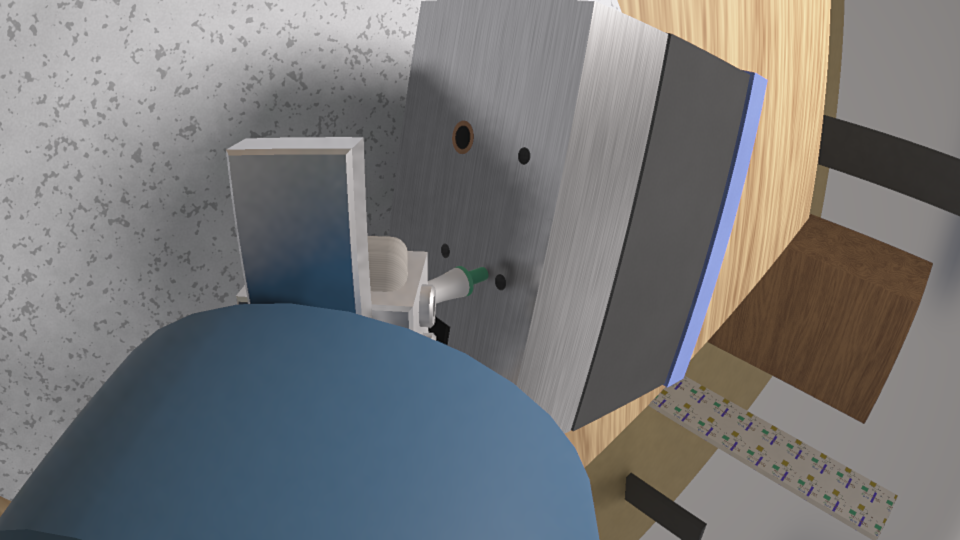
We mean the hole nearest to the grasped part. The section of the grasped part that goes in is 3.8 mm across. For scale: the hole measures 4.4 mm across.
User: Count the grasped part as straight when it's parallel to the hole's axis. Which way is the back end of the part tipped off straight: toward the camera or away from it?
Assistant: The back end is tipped away from the camera.
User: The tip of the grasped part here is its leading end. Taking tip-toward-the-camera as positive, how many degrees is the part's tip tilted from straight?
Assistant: 3 degrees
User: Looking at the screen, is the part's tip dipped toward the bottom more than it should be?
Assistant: No
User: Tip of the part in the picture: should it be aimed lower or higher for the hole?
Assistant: lower
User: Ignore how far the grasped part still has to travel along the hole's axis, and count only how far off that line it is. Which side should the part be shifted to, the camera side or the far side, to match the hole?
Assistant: The camera side, 5.5 mm.
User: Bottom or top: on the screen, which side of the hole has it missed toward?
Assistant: top
